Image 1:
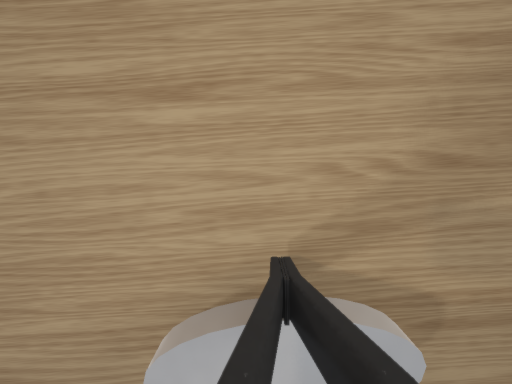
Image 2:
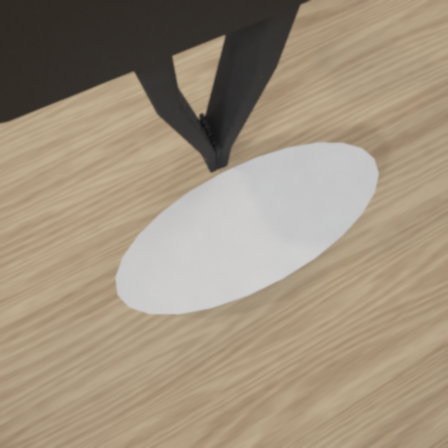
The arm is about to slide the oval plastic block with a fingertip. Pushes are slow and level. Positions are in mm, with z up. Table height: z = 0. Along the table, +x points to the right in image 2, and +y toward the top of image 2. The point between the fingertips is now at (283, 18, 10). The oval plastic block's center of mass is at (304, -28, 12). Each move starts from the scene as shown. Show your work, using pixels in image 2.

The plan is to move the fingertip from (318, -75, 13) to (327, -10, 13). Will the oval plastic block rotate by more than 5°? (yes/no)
Center of mass: (249, 228)
Path: (278, 317) to (289, 197)
Looking along the push, its line passes 20 mm right of the center of mass.
Pushing on the right turns it counterclockwise.
Answer: yes

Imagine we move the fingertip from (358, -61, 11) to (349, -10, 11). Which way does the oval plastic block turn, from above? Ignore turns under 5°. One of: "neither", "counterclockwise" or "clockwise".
Center of mass: (249, 228)
Path: (351, 290) to (327, 198)
Looking along the push, its line passes 47 mm right of the center of mass.
Pushing on the right turns it counterclockwise.
Answer: counterclockwise

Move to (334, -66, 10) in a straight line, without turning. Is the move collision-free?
Path of the gripper's tip: (211, 153) to (306, 299)
Height above the table: 10 mm to 10 mm
After 7 mm, a finger hits the oval plastic block at (236, 166).
Answer: No.
